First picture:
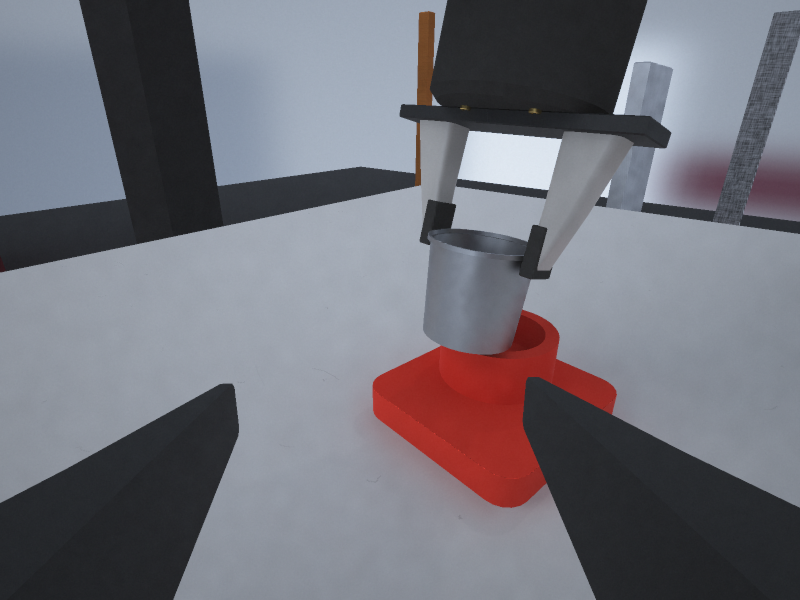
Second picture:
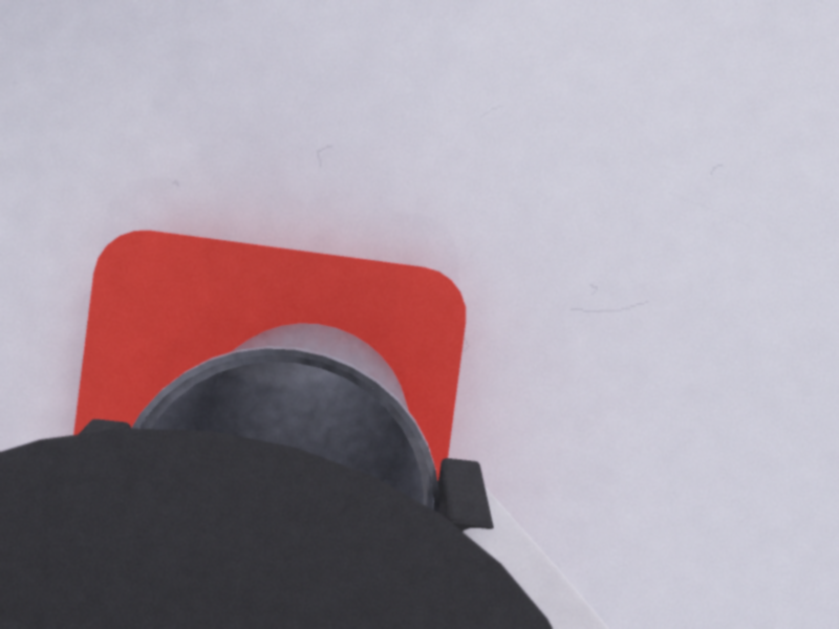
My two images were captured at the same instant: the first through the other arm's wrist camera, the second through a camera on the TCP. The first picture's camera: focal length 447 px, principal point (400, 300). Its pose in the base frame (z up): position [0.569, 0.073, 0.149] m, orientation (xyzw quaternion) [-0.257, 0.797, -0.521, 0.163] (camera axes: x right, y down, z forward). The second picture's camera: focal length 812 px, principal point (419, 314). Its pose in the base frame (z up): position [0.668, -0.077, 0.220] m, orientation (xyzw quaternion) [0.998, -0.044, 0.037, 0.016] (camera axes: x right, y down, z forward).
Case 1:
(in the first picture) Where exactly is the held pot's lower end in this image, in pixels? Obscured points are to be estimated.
(467, 333)

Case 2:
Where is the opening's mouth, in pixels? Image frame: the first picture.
(499, 328)

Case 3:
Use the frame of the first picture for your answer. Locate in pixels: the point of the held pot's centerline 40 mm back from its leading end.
(481, 254)

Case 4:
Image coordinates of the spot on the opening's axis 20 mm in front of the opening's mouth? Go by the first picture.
(503, 293)

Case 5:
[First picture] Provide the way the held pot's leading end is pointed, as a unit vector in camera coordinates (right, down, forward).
[-0.12, 0.94, 0.33]

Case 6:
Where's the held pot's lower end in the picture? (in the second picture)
(306, 423)

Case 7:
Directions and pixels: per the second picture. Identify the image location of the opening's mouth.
(281, 522)

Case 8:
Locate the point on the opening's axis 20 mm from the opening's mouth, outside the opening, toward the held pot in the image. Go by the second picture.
(272, 552)

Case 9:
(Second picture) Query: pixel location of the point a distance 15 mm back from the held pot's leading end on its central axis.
(298, 445)

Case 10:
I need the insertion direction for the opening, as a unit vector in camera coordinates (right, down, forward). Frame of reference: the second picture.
[-0.08, -0.03, 1.00]

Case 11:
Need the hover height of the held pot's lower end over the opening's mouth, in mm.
4.0 mm

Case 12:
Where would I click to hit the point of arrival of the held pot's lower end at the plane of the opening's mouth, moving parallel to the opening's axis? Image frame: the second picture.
(307, 420)

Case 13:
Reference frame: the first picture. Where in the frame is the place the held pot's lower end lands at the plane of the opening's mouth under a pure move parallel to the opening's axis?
(466, 341)

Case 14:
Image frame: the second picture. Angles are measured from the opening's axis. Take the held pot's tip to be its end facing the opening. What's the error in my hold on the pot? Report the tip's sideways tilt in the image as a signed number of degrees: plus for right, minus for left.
2.1°

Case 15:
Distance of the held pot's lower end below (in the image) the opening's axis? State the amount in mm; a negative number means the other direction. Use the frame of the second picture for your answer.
-22.5

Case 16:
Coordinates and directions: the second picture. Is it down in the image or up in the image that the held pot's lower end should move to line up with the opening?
down

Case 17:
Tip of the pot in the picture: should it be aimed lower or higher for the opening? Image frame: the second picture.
lower

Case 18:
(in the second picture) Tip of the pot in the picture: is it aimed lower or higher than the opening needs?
higher

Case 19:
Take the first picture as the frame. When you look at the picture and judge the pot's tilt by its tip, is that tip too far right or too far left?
The tip is too far left.

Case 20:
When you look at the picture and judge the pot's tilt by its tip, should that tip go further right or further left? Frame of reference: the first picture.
The tip should go further right.
